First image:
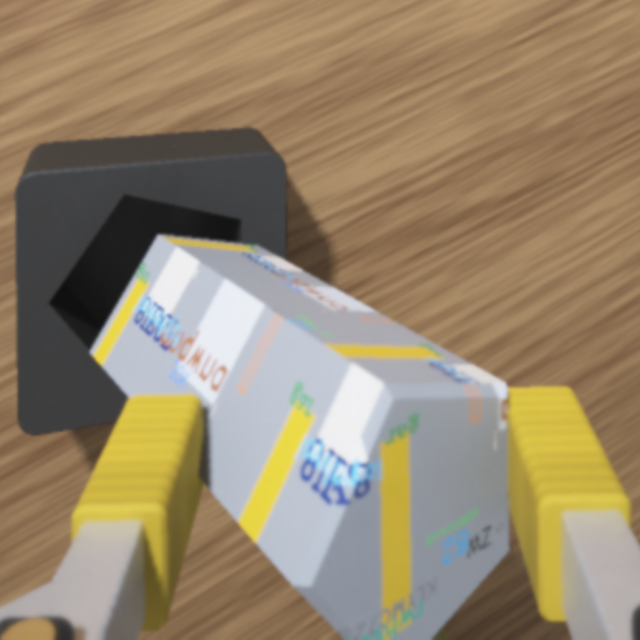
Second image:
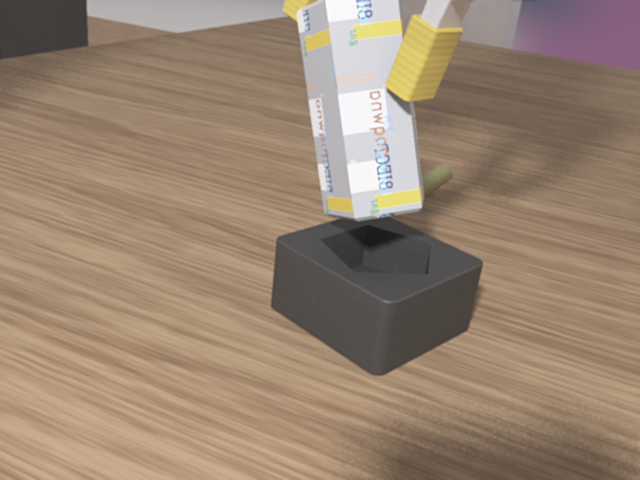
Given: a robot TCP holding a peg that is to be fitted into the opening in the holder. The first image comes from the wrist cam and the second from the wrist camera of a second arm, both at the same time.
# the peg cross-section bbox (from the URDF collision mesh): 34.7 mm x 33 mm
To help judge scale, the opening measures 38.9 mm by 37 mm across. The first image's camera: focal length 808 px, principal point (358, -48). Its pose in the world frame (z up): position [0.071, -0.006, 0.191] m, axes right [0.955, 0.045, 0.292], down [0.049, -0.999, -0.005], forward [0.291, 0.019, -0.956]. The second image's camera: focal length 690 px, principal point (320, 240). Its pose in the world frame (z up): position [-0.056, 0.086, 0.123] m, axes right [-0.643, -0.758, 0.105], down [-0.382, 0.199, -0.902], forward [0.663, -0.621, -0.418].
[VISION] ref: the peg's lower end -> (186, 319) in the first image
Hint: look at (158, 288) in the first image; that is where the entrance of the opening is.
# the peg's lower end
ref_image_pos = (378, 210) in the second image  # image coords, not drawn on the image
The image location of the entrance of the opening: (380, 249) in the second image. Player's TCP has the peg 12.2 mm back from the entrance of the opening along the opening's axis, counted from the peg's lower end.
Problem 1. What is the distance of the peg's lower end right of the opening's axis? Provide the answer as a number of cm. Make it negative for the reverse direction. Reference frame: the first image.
0.40

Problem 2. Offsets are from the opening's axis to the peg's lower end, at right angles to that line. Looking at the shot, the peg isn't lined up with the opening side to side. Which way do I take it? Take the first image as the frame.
Left

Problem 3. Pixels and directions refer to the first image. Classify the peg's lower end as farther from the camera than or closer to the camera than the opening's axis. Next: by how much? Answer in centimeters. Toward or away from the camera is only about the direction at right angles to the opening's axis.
0.22 cm farther

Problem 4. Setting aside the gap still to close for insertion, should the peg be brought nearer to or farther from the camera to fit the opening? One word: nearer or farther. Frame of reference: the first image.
nearer

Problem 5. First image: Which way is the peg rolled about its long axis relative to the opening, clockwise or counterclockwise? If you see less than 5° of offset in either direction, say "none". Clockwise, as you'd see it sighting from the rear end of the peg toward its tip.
none

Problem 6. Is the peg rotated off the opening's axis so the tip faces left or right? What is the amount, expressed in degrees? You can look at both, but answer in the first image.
20° left

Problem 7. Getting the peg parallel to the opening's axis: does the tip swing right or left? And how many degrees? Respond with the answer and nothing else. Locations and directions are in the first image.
20° right

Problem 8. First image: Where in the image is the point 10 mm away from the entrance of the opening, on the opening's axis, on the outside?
(161, 309)

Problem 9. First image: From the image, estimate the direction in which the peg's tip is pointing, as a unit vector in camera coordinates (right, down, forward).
[-0.60, 0.01, 0.80]

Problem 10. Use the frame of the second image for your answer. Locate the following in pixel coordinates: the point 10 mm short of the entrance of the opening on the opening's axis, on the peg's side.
(384, 222)

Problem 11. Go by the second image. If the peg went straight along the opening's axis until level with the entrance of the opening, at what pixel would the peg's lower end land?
(373, 243)

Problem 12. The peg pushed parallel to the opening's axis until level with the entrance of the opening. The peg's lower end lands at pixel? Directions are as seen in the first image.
(180, 293)
